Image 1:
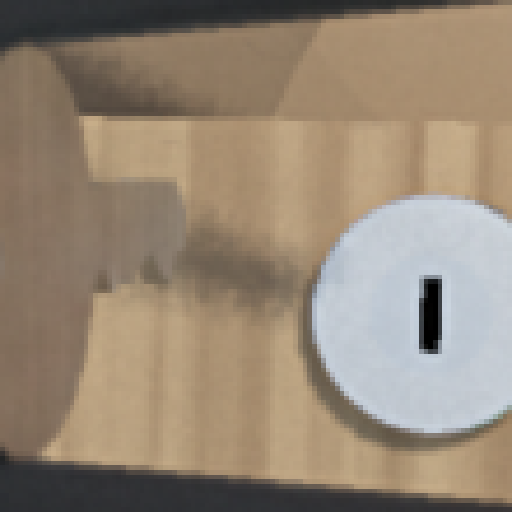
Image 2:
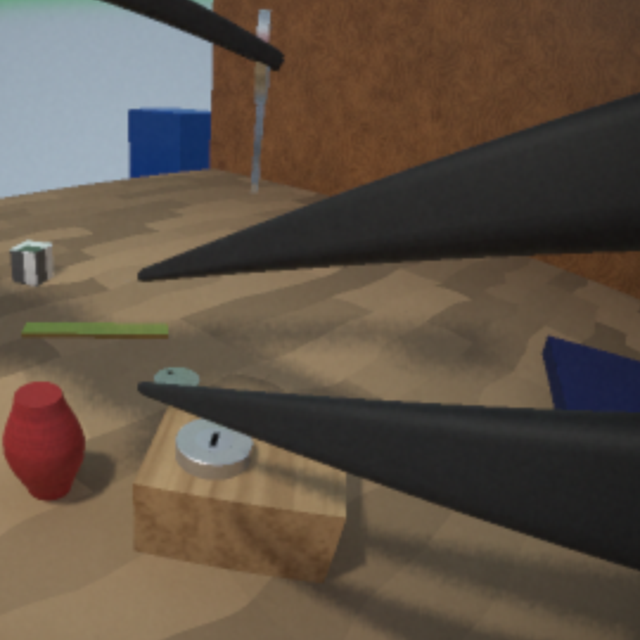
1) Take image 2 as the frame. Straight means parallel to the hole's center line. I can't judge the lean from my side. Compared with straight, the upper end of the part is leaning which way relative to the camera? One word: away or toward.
away

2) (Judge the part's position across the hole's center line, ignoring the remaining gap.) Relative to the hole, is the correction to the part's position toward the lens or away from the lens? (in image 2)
Away from the lens

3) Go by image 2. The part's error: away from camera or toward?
Toward the camera.

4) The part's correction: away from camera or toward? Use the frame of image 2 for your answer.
Away from the camera.

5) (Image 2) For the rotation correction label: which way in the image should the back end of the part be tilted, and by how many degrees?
Left, 2°

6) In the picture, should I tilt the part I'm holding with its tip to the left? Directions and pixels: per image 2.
No

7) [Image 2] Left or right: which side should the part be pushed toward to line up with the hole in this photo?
left

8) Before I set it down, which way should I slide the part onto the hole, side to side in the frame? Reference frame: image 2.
Left
